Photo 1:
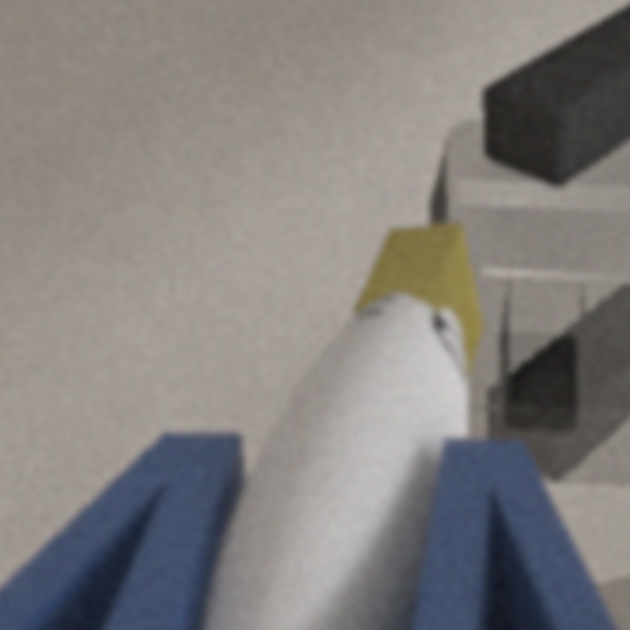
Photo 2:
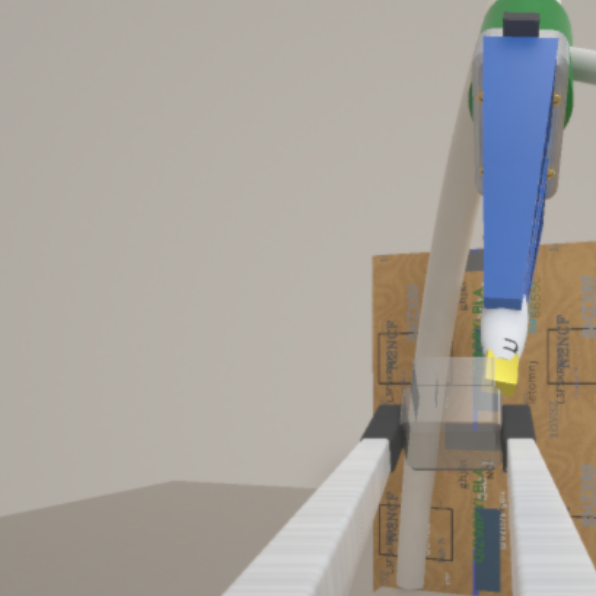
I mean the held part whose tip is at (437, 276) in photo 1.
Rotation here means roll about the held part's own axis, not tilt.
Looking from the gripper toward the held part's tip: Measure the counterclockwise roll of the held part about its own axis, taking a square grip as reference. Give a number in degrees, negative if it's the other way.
10

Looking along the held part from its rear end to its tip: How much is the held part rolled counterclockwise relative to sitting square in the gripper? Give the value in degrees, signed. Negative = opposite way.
10

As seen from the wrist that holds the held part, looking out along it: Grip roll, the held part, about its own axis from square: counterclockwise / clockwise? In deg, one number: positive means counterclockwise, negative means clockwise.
10

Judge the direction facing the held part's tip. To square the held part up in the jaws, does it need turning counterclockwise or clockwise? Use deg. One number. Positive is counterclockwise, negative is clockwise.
10
